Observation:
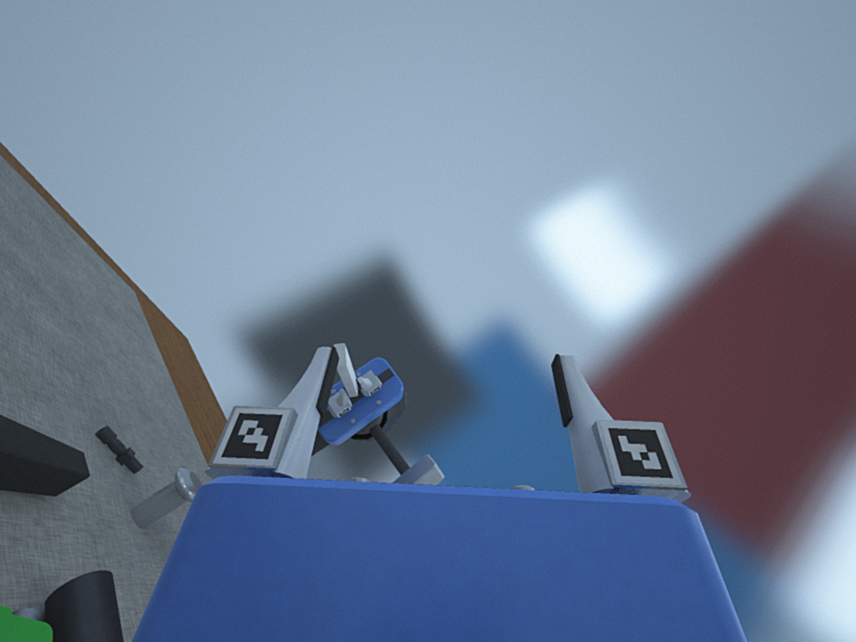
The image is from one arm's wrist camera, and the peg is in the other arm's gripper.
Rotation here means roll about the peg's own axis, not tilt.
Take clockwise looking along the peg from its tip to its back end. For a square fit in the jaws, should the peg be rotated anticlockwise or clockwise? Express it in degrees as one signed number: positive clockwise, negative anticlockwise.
-29

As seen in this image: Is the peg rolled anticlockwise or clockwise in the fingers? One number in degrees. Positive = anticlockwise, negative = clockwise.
-29

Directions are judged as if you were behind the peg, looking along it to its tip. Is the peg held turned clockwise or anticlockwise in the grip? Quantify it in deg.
29° anticlockwise

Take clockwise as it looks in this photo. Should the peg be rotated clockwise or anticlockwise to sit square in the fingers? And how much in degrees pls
29° anticlockwise
